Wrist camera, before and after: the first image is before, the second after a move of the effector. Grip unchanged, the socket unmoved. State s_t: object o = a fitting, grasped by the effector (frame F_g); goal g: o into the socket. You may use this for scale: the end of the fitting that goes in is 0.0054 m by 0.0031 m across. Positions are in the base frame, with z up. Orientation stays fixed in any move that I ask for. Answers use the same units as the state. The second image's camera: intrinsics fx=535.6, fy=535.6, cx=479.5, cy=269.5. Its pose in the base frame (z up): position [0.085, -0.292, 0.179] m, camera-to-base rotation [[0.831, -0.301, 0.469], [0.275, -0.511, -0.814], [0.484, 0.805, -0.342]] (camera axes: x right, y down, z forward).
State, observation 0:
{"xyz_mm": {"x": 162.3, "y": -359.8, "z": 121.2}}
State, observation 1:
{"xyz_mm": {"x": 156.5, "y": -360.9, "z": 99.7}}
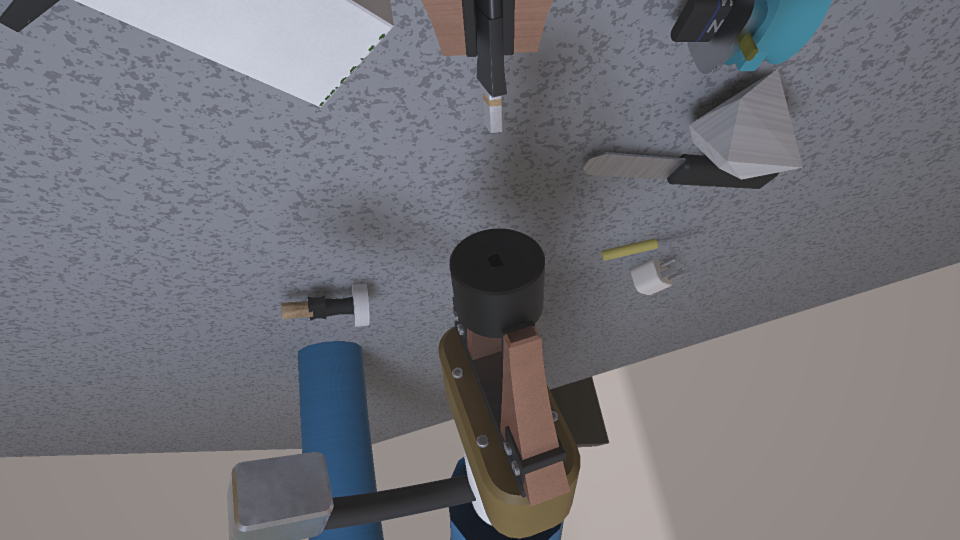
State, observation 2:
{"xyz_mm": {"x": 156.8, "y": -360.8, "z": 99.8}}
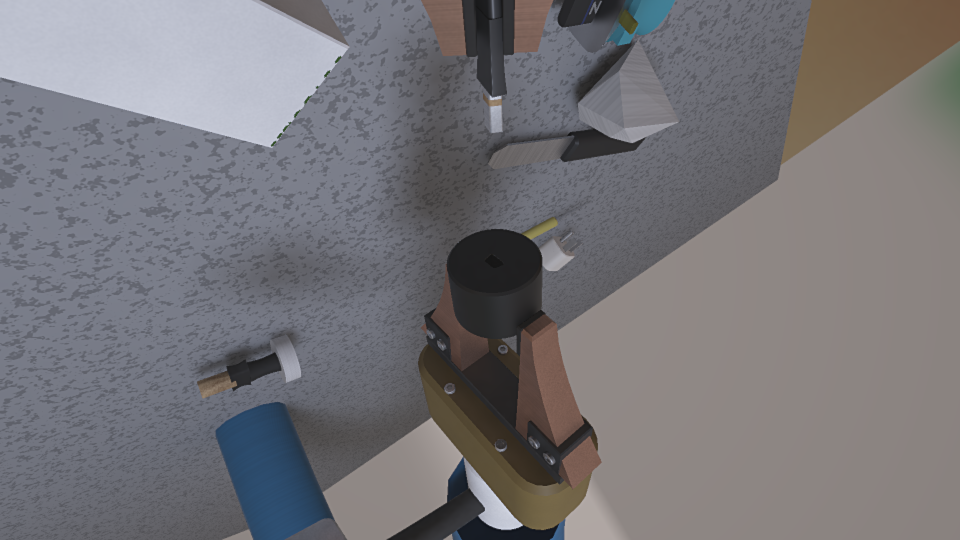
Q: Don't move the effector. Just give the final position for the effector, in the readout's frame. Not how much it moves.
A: {"x": 156.8, "y": -360.8, "z": 99.8}
